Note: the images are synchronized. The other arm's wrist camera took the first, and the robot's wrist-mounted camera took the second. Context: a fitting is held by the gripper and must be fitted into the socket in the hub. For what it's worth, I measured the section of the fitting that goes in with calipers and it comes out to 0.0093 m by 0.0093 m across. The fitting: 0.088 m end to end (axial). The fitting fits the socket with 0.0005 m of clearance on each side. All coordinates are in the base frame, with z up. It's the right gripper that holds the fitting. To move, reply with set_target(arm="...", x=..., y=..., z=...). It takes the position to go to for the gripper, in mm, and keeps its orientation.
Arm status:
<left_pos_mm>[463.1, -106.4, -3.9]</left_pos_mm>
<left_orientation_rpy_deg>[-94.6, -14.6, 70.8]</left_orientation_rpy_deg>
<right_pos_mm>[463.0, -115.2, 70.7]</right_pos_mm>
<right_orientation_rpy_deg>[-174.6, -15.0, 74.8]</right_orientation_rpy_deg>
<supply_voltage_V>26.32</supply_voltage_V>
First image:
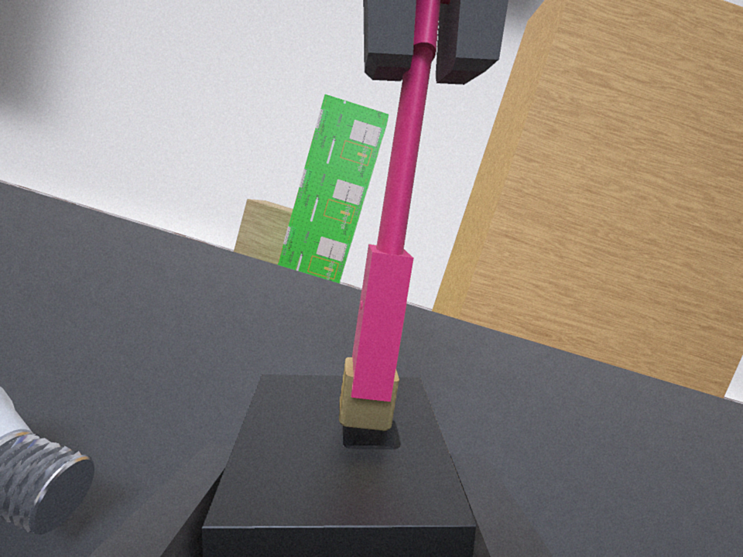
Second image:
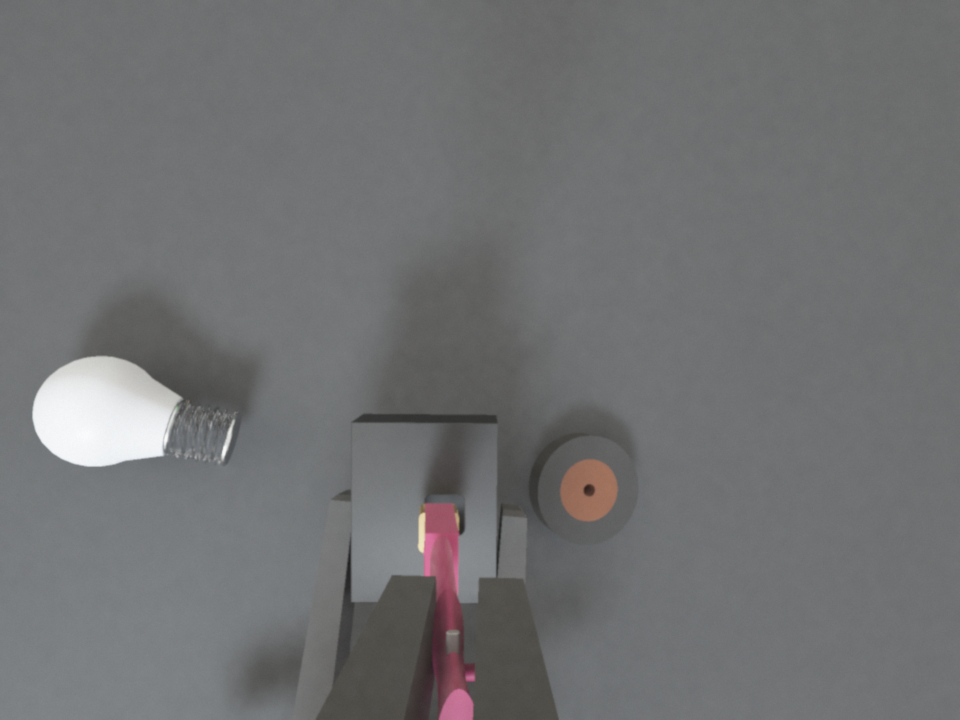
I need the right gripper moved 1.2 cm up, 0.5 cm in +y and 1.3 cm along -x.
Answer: set_target(arm="right", x=450.0, y=-110.2, z=82.7)
